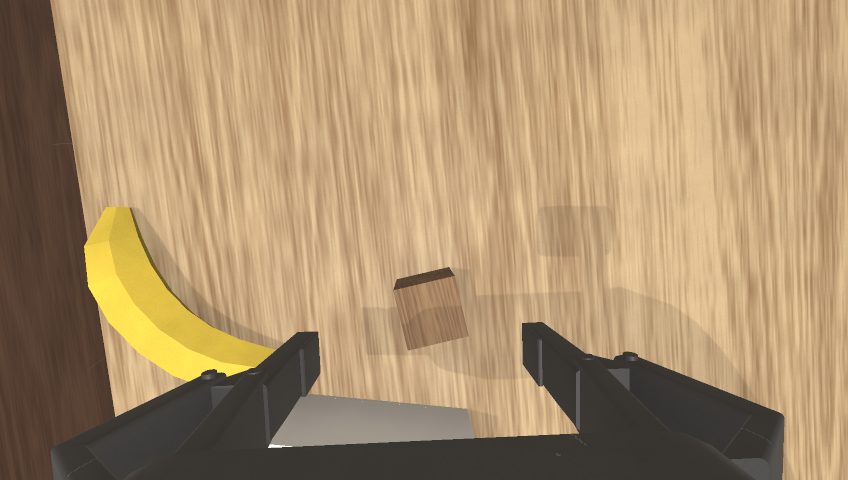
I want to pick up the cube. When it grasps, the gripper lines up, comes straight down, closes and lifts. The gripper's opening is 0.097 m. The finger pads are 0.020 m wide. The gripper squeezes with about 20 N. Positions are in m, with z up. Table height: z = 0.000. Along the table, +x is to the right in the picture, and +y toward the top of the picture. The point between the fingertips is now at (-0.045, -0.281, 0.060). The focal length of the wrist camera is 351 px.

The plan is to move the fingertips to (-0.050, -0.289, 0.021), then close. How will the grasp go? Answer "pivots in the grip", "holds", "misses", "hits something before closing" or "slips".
holds

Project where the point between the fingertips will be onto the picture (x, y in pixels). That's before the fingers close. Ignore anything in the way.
(412, 336)
